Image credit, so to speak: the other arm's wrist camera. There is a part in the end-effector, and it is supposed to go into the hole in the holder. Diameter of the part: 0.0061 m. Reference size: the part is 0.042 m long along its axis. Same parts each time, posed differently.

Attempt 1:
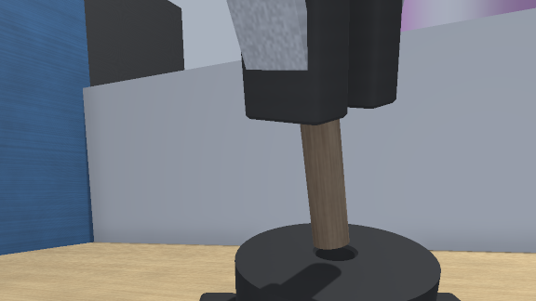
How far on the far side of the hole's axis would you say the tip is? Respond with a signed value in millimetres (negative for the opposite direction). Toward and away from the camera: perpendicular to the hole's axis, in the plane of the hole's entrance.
-5.3
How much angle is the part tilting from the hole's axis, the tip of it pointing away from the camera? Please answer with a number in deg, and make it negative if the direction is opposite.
-0.8
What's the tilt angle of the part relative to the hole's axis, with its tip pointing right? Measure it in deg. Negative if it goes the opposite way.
8.1
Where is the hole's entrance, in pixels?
(335, 251)
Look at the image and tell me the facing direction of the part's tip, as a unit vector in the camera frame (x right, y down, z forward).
[0.15, 0.92, 0.36]

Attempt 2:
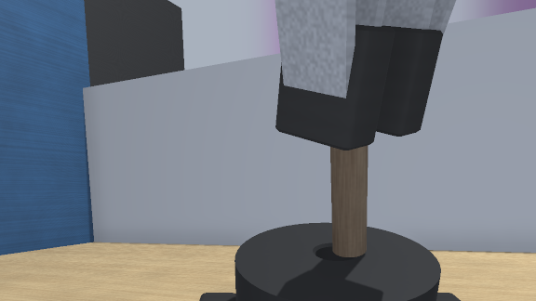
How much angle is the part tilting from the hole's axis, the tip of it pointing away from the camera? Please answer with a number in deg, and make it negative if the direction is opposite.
5.2
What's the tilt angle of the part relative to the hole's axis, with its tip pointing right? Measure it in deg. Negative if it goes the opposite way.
4.0
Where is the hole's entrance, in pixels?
(335, 251)
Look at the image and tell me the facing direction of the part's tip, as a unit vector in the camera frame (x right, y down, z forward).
[0.10, 0.88, 0.46]

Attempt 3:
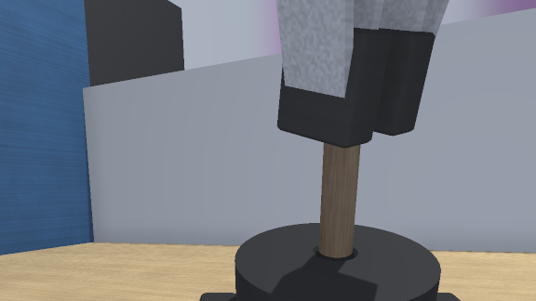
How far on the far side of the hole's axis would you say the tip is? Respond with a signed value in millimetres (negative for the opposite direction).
0.0
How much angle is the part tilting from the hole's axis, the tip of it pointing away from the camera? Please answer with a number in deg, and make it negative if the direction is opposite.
0.0
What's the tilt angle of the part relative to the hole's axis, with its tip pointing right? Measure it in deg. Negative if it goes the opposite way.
0.0
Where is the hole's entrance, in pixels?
(335, 251)
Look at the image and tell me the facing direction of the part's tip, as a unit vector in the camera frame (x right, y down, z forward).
[0.01, 0.92, 0.40]

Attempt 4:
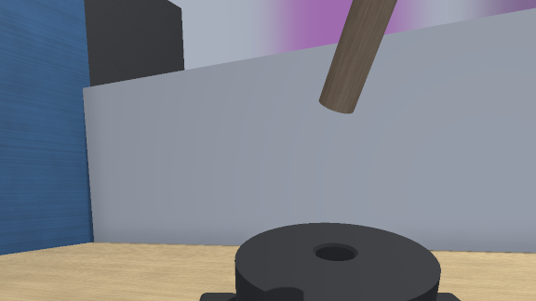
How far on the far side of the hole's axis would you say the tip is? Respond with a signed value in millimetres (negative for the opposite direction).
2.0
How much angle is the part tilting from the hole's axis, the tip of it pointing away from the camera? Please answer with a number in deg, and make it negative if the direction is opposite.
11.6
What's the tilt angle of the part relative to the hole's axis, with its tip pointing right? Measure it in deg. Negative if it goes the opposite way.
-17.1
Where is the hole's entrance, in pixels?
(335, 251)
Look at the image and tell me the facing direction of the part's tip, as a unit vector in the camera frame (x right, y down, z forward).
[-0.25, 0.77, 0.59]

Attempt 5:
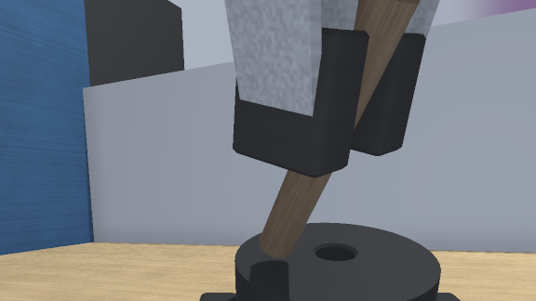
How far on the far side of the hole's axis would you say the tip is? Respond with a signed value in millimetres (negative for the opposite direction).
-4.6
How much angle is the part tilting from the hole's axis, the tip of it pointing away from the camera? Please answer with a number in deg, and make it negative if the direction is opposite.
24.4
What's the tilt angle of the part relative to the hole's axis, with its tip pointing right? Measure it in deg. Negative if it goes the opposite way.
-18.5
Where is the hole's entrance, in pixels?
(335, 251)
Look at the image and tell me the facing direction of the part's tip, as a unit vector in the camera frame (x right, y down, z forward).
[-0.26, 0.63, 0.73]

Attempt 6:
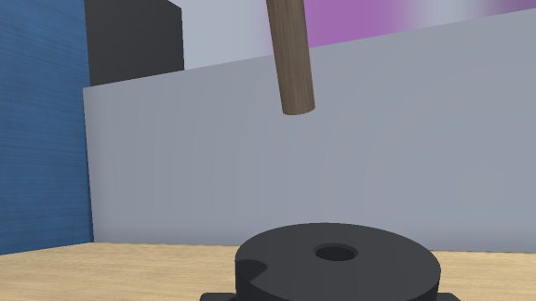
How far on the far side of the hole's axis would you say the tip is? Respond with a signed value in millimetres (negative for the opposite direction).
10.4
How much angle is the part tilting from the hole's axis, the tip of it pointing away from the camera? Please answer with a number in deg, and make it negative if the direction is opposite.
11.6
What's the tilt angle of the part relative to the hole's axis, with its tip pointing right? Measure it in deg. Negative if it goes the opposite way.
8.2
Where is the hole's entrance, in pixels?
(335, 251)
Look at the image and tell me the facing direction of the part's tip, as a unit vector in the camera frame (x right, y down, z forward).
[0.18, 0.82, 0.55]

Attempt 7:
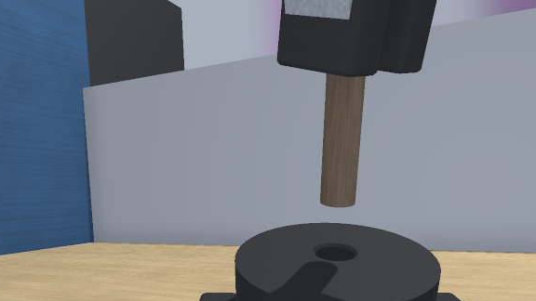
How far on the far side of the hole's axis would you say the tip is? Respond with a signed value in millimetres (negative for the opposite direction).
-0.3
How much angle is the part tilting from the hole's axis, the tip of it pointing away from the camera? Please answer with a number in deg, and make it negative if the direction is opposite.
0.0
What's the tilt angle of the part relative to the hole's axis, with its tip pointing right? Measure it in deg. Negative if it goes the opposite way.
-0.3
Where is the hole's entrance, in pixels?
(335, 251)
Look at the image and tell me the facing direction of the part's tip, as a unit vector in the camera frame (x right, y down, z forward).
[0.01, 0.92, 0.40]

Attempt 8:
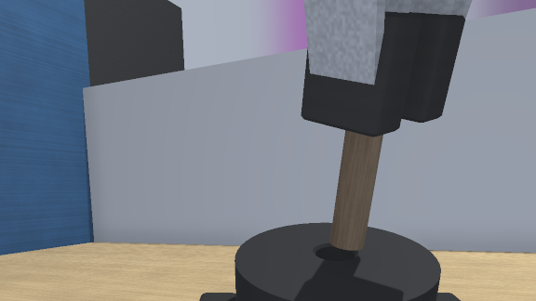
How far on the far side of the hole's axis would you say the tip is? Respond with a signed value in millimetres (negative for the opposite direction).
-1.2
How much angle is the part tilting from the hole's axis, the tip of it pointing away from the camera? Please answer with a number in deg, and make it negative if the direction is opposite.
-1.4
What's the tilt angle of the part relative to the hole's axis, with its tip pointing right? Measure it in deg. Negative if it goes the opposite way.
-4.4
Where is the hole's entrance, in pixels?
(335, 251)
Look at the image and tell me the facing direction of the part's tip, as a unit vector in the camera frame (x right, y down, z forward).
[-0.07, 0.92, 0.39]
